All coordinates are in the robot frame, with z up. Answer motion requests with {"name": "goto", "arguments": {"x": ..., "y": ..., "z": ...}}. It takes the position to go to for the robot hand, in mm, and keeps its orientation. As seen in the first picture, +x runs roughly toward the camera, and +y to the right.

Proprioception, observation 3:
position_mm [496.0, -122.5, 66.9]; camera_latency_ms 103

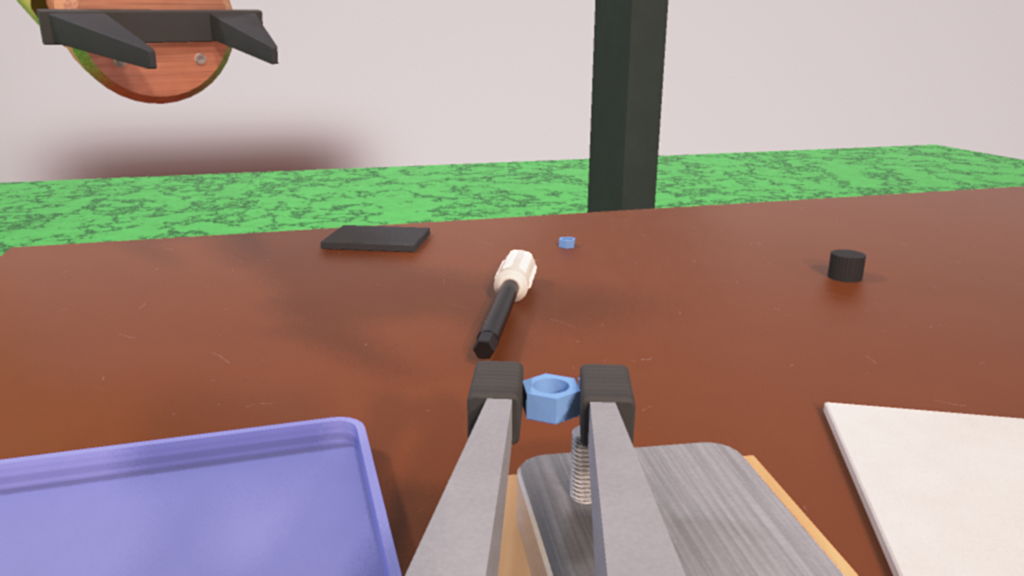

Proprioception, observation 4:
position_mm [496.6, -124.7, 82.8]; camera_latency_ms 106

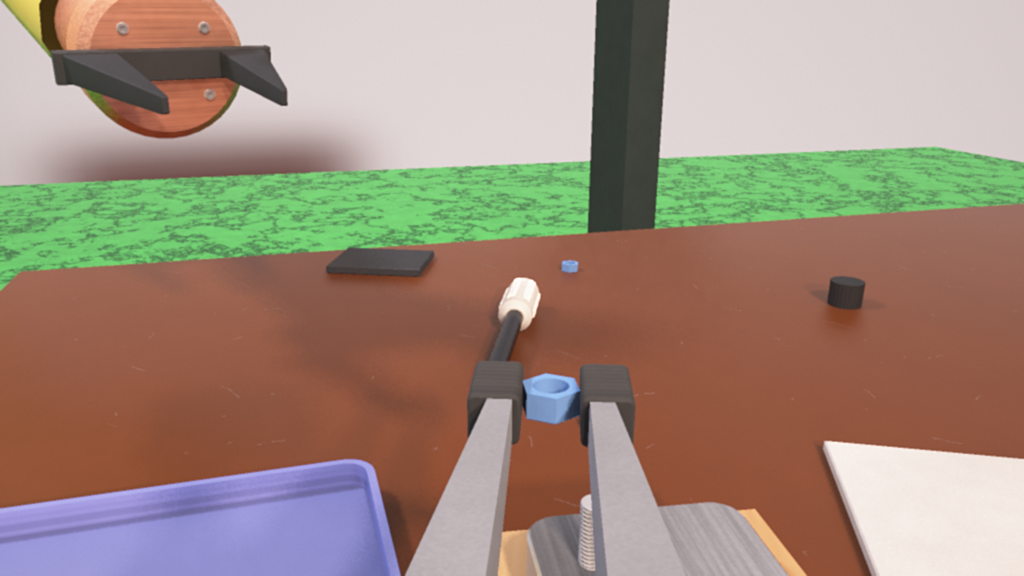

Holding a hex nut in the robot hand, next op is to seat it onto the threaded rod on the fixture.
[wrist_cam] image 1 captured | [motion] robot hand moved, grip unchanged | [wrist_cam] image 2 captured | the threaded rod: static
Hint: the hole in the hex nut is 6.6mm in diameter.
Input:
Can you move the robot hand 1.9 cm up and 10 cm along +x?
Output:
{"name": "goto", "arguments": {"x": 596.6, "y": -124.7, "z": 101.8}}

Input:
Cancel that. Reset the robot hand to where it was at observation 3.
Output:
{"name": "goto", "arguments": {"x": 496.0, "y": -122.5, "z": 66.9}}
